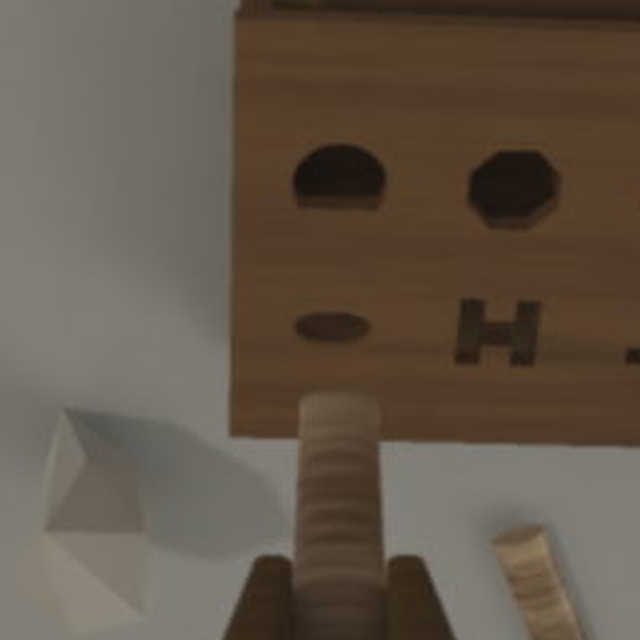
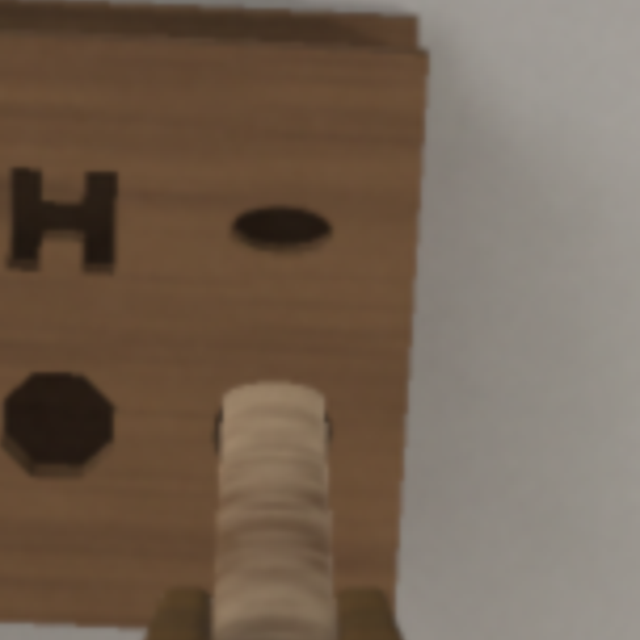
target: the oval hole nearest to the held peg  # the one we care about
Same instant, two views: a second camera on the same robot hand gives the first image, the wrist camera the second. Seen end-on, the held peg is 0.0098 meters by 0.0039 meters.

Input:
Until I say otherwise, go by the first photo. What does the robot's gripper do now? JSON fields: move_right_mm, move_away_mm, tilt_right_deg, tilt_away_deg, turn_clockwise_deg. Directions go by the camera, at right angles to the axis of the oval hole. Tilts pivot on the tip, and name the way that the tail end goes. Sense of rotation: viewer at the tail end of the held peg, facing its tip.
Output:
{"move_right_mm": -0.7, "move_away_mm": 8.0, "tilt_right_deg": 1, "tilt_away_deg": 8, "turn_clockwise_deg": 2}
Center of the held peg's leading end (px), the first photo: (339, 401)
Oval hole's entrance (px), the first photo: (332, 329)
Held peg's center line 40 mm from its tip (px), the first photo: (339, 619)
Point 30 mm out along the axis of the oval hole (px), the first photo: (335, 473)
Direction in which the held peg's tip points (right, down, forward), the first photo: [0.00, -0.32, 0.95]
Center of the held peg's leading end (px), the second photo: (273, 398)
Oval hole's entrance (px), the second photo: (282, 232)
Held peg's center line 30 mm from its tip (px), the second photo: (273, 598)
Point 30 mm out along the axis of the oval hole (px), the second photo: (278, 338)
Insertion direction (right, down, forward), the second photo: [0.02, -0.19, 0.98]
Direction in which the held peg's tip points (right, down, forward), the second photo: [0.00, -0.32, 0.95]
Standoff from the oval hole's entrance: 25.9 mm
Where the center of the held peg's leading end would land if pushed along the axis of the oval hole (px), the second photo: (277, 300)
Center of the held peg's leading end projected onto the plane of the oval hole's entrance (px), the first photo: (336, 283)
